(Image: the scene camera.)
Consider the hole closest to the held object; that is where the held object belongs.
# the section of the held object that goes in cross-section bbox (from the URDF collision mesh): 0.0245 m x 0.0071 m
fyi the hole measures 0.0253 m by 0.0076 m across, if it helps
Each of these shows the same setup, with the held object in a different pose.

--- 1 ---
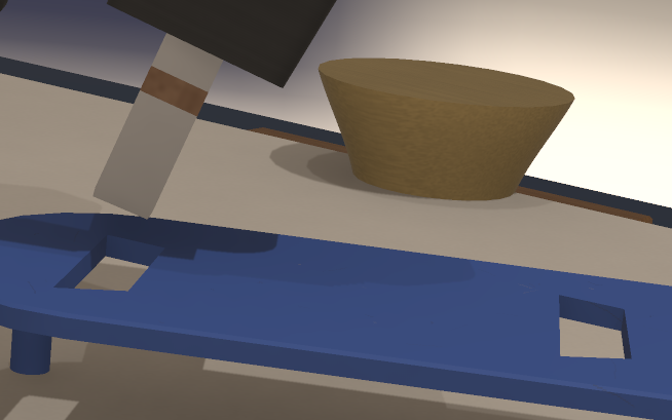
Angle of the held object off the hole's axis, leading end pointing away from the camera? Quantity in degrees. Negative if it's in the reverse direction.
-7.4
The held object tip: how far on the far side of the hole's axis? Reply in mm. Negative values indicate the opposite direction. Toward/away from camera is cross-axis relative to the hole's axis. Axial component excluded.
15
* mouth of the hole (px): (114, 264)
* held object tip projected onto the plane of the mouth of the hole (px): (122, 231)
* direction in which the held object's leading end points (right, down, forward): [-0.43, 0.90, 0.09]

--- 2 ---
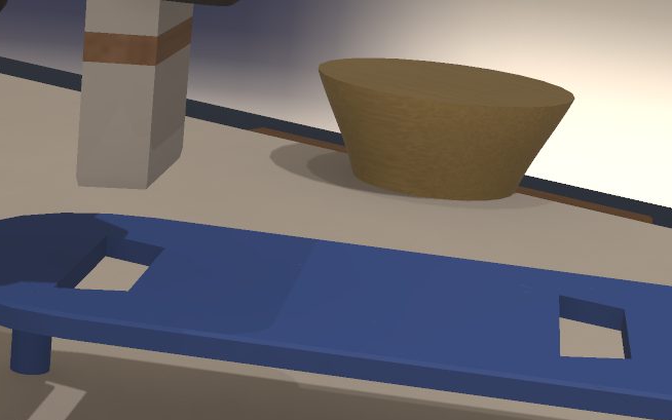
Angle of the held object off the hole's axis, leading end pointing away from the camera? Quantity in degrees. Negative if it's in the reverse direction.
-0.4
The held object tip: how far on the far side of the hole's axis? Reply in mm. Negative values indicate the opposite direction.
-2
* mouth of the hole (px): (114, 264)
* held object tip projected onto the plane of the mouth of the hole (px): (125, 269)
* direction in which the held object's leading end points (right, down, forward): [-0.10, 0.96, 0.27]

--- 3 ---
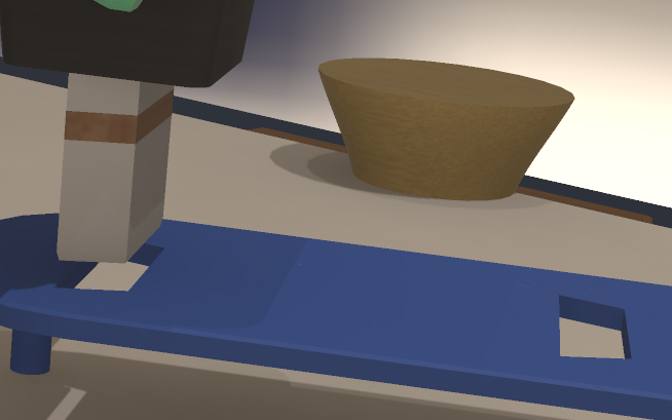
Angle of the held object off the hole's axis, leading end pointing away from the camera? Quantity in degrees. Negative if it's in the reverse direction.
-0.3
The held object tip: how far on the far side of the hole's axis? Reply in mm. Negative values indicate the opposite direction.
0
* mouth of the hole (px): (114, 264)
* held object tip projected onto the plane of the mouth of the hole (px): (112, 263)
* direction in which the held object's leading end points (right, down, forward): [-0.11, 0.96, 0.27]

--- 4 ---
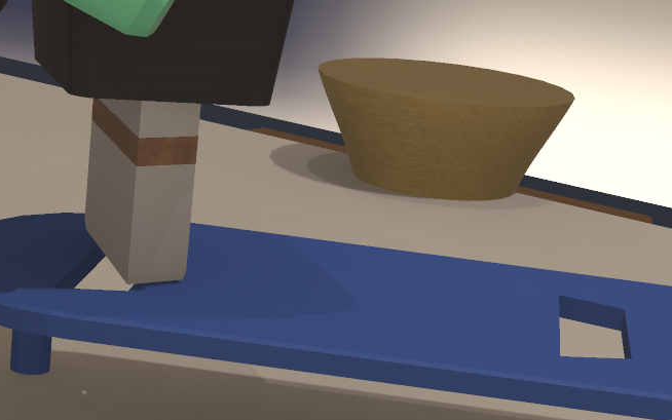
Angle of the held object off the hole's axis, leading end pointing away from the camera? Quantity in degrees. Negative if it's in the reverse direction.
0.0
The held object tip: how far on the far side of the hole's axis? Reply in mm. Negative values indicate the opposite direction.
2
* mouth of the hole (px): (114, 264)
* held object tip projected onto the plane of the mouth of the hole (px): (134, 260)
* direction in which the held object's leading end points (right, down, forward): [-0.11, 0.96, 0.27]

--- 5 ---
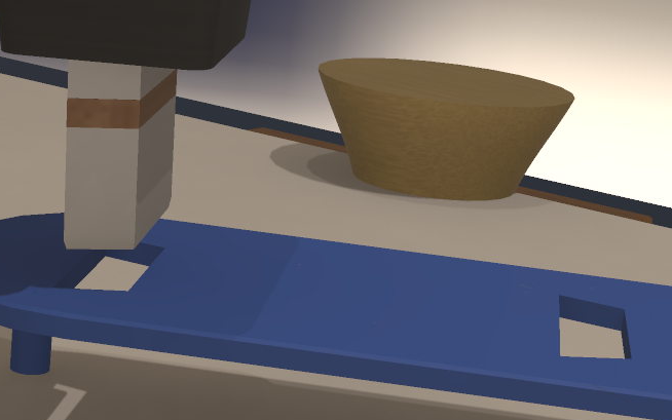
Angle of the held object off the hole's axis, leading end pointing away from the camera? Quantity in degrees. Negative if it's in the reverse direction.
1.3
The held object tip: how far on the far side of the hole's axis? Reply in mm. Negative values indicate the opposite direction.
-2
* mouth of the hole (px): (114, 264)
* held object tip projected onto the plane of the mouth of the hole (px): (118, 269)
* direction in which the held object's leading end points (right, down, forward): [-0.07, 0.95, 0.30]

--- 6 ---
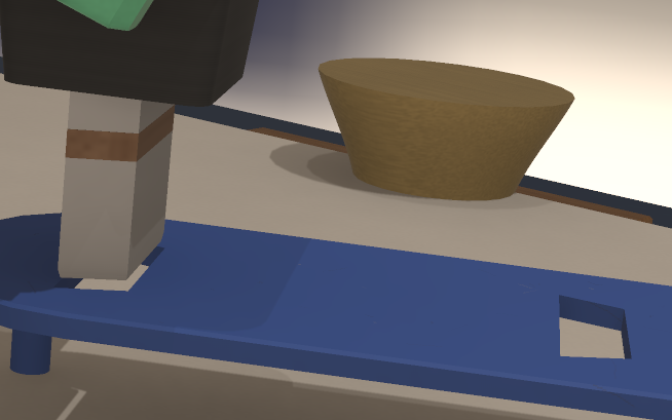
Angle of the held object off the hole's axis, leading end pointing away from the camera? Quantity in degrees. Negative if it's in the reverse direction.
0.0
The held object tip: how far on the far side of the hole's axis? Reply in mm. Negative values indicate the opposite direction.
0
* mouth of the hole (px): (114, 264)
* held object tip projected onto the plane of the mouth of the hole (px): (114, 264)
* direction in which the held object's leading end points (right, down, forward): [-0.11, 0.96, 0.27]

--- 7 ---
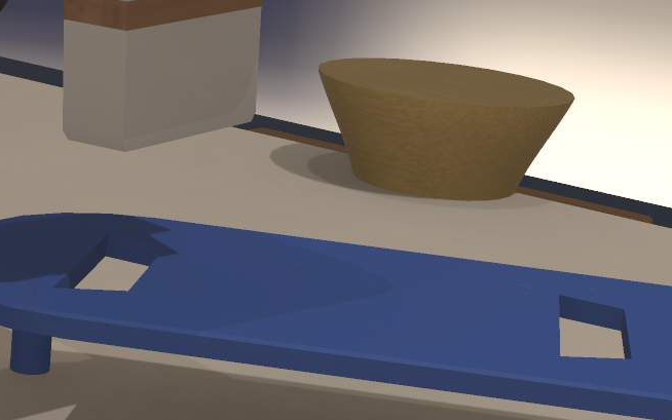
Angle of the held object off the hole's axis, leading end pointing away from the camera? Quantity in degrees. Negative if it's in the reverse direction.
6.7
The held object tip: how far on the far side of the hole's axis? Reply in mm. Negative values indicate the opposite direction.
-1
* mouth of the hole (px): (114, 264)
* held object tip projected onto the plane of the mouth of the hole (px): (157, 270)
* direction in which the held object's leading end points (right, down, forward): [-0.07, 0.92, 0.39]

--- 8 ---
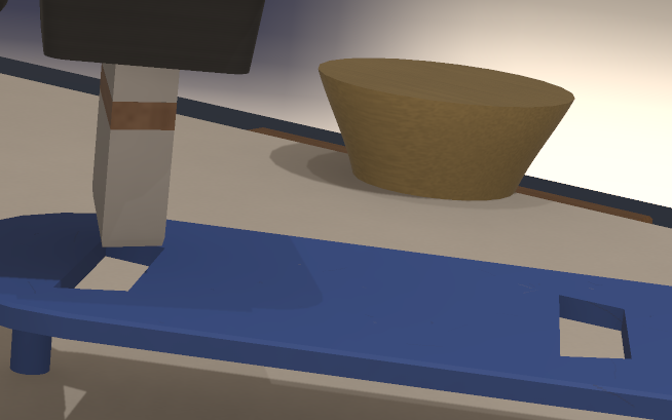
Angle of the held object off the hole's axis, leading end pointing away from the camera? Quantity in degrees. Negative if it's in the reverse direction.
0.3
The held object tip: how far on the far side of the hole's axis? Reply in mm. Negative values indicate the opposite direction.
6
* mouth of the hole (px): (114, 264)
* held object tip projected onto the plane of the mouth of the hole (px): (124, 252)
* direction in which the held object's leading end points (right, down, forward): [-0.11, 0.95, 0.28]
